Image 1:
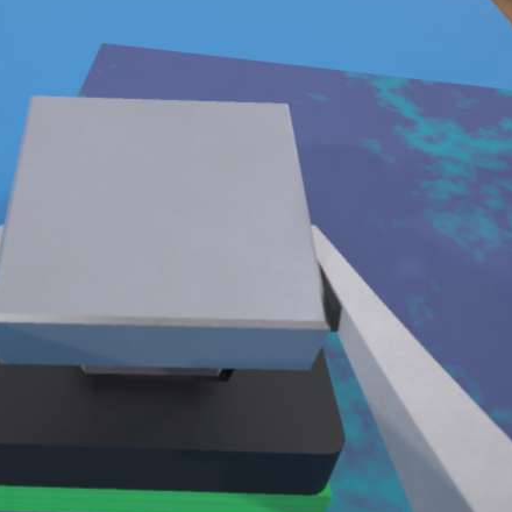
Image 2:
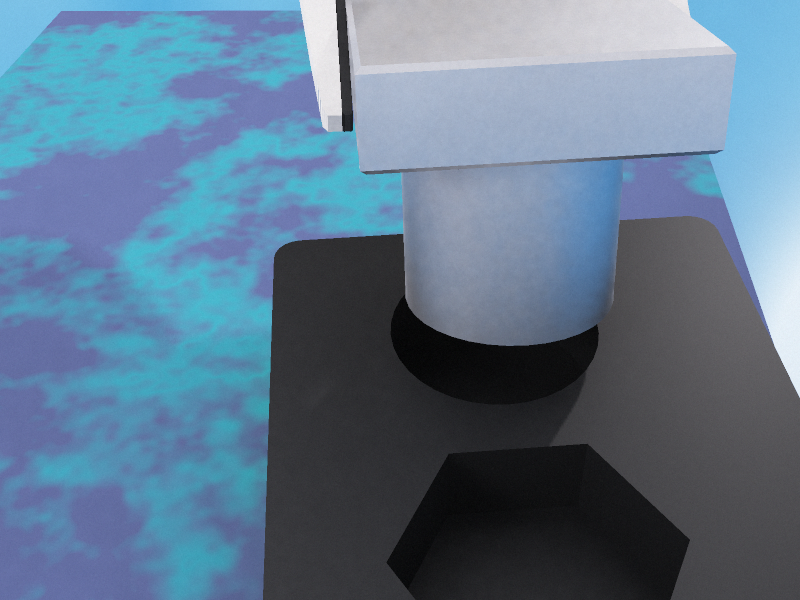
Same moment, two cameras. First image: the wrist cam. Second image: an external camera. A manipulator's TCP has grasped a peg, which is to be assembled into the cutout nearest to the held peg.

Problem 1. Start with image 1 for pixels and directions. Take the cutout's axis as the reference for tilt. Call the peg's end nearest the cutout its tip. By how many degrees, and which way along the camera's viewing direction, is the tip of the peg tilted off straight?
12.8° away from the camera

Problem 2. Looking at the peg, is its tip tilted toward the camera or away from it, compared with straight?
away

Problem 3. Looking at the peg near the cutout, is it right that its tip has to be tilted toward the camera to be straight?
Yes

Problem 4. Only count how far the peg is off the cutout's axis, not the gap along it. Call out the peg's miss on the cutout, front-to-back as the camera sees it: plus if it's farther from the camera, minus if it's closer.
-2.7 mm

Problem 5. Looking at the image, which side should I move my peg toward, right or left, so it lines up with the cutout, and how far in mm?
Right, 2.9 mm
